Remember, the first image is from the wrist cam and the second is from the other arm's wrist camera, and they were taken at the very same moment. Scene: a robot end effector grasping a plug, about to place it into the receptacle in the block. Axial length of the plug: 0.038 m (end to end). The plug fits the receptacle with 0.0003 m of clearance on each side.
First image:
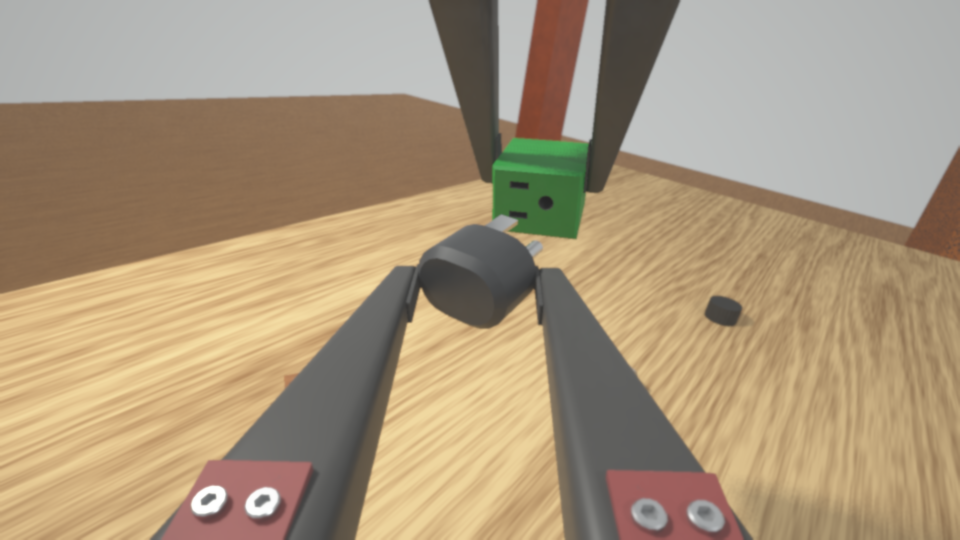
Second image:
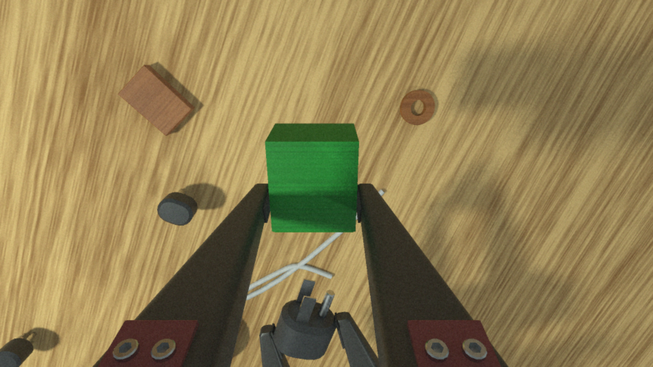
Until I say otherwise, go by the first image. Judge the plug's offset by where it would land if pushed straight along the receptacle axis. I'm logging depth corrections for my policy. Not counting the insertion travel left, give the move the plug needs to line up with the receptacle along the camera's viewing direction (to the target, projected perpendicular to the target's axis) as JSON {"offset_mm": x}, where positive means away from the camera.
{"offset_mm": 4}
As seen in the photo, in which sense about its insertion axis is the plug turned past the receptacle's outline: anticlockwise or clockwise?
clockwise
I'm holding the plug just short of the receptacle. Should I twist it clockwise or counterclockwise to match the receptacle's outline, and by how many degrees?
Counterclockwise, 4.4 degrees.
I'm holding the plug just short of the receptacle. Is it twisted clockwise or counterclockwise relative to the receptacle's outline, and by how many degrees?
Clockwise, 4.4 degrees.
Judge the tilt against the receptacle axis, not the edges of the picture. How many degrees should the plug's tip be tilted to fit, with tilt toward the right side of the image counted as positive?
-16.9°
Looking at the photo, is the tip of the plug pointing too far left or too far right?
It's pointing too far right.
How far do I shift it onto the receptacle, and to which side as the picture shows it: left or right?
2 mm to the left
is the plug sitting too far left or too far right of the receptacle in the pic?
too far right
